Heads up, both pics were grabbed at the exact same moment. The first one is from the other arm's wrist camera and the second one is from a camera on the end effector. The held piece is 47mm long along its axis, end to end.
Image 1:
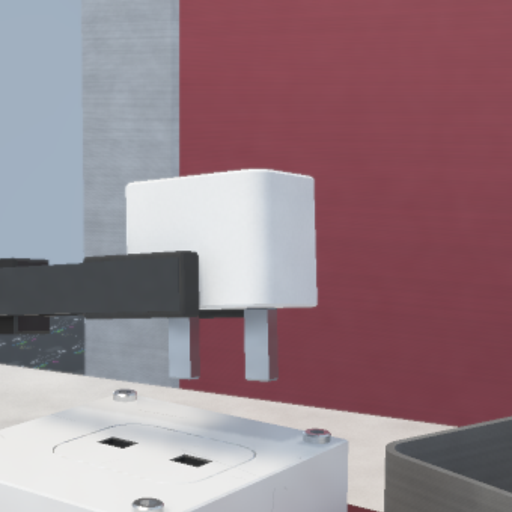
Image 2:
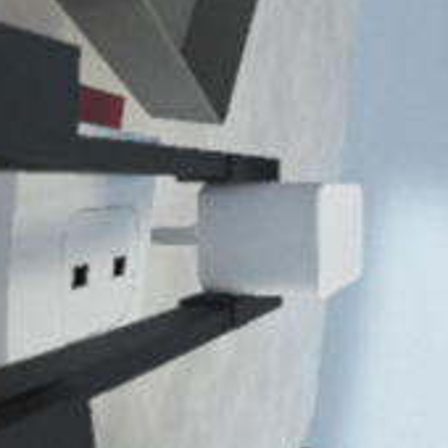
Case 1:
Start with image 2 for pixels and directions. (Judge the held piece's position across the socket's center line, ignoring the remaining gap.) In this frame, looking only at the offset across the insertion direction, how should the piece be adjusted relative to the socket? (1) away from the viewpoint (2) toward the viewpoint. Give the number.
2
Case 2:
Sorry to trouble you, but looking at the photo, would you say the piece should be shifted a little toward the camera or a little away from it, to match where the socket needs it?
toward
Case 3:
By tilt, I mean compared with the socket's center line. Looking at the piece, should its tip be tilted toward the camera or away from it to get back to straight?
toward
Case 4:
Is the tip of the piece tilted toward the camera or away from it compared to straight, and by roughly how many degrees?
Away from the camera, 9.3°
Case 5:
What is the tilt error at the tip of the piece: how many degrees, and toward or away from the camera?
9.3° away from the camera
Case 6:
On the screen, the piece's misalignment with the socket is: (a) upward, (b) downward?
(a) upward
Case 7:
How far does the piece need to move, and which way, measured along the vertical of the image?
14 mm toward the bottom
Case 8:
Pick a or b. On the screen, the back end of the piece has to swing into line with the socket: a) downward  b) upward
a
